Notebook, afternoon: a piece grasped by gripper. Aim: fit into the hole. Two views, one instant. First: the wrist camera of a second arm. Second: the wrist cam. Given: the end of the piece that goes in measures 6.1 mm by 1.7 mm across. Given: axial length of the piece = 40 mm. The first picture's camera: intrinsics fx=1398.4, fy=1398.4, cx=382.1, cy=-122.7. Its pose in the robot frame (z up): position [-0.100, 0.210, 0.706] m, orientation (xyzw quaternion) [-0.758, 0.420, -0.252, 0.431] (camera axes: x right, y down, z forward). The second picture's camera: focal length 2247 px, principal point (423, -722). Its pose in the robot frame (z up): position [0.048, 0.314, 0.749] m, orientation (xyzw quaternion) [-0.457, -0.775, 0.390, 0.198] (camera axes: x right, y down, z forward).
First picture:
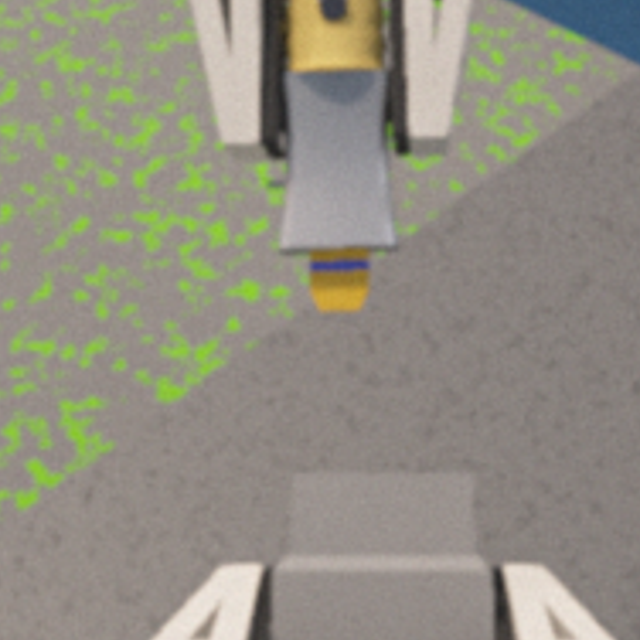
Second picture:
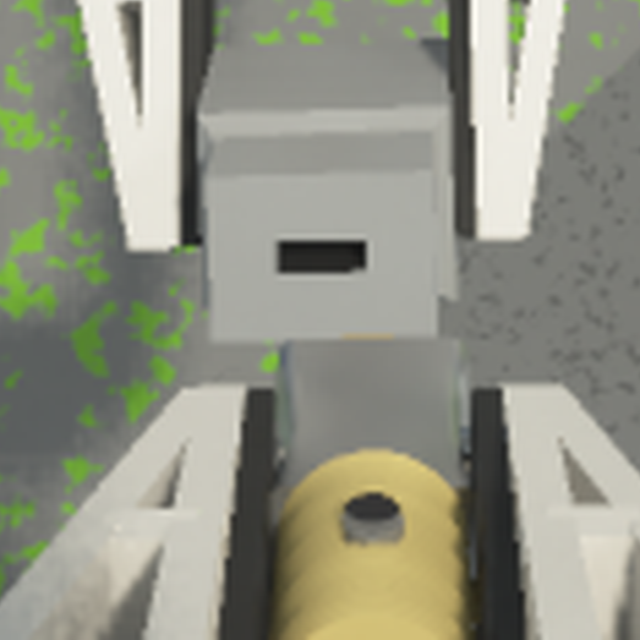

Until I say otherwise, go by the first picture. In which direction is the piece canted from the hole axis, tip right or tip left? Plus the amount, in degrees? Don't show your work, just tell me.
right, 1°

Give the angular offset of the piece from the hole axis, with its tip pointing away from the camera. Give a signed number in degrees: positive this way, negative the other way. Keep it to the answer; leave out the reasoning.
2

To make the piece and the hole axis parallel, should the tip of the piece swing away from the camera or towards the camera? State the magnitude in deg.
towards, 2°

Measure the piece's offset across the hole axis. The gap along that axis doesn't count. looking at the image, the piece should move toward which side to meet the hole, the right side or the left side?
the right side

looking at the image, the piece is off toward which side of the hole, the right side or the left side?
the left side

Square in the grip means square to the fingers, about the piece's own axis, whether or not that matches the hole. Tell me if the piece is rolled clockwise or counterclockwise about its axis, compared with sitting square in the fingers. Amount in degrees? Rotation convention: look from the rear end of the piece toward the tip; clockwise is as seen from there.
0°
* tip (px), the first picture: (340, 310)
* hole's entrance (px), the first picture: (382, 474)
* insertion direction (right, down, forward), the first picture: [0.00, 0.92, -0.40]
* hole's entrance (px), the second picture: (321, 256)
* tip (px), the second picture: (373, 344)
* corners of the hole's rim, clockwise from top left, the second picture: (275, 242), (366, 239), (367, 271), (276, 274)
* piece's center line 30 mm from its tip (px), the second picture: (372, 597)
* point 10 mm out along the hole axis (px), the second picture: (314, 322)
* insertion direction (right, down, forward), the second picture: [0.00, -0.04, 1.00]
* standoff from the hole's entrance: 15.6 mm
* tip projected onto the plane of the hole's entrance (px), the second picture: (378, 240)
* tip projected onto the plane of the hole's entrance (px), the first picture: (338, 474)
